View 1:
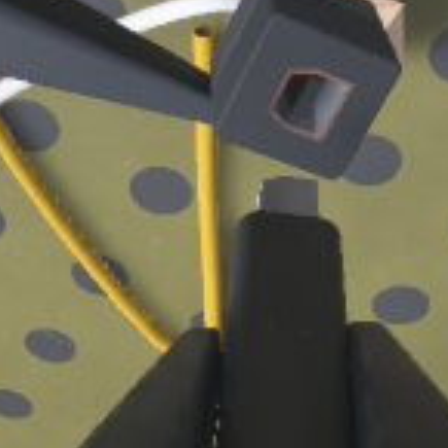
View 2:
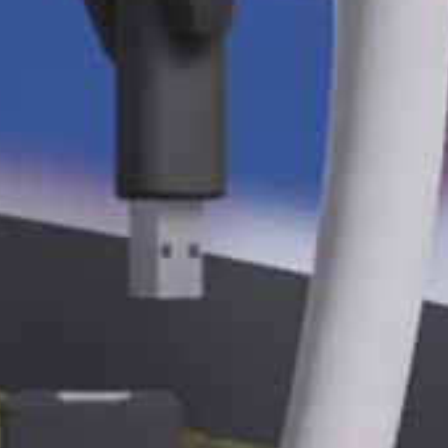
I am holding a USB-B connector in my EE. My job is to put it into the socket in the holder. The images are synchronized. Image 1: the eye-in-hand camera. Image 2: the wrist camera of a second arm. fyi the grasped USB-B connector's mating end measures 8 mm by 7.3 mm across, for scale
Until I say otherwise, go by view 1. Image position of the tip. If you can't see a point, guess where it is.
x=285, y=201

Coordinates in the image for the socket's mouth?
x=307, y=101

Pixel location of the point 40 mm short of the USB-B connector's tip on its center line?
x=284, y=406

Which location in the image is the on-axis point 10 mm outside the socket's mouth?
x=316, y=137

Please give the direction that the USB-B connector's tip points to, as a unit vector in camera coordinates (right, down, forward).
[-0.02, -0.50, 0.86]

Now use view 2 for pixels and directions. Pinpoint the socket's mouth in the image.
x=93, y=396

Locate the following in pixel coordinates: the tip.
x=168, y=296

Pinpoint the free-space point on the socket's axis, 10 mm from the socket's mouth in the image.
x=93, y=315

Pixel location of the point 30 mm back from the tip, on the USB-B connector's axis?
x=169, y=54

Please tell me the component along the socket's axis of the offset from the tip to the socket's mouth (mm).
12.2 mm

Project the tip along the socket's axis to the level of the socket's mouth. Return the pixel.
x=168, y=396

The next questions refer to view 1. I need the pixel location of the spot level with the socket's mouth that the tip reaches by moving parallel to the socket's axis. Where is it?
x=277, y=154

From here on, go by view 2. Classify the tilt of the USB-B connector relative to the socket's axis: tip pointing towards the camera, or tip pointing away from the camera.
Away

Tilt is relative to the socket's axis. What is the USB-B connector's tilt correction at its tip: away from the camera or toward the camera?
The tip needs 6° toward the camera.

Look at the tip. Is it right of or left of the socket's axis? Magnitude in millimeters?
Right, 9.3 mm

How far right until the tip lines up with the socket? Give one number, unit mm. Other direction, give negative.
-9.3

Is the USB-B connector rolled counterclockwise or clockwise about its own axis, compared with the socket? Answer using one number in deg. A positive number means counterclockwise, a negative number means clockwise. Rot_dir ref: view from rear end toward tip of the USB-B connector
+18
